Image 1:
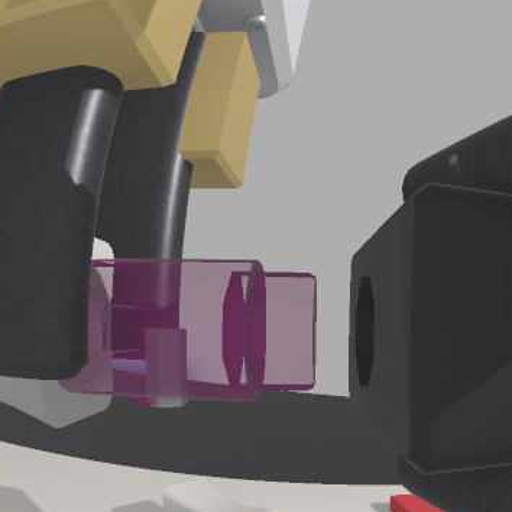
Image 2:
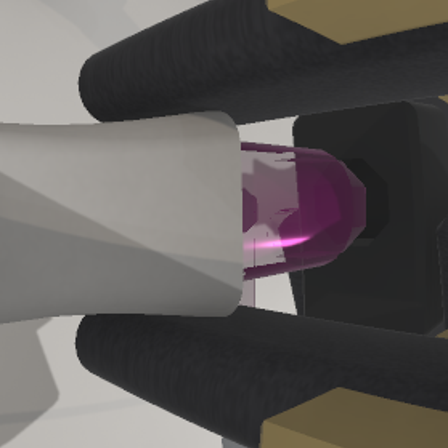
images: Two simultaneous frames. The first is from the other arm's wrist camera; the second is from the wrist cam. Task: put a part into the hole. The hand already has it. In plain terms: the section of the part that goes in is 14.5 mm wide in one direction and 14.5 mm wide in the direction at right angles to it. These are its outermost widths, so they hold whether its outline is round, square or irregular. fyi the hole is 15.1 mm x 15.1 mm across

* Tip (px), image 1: [314, 331]
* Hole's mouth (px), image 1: [363, 331]
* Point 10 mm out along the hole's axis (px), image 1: [288, 330]
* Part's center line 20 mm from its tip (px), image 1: [170, 328]
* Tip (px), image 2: [329, 206]
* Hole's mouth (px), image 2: [350, 202]
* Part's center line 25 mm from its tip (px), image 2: [222, 211]
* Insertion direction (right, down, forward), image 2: [0.79, -0.12, 0.60]
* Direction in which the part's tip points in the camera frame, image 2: [0.80, -0.03, 0.60]
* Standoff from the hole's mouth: 6.6 mm
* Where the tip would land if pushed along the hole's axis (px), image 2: [349, 202]
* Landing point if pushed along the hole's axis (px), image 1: [363, 332]

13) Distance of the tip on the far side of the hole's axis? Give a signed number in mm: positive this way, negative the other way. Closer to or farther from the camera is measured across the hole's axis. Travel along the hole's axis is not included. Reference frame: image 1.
0.1

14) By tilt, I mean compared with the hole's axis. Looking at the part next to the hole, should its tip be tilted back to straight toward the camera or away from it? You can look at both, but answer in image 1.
Its tip should be tilted back away from the camera.

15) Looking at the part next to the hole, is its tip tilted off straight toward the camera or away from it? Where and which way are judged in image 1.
Its tip is tilted off toward the camera.

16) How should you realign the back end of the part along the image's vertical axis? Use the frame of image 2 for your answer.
Tilt it down
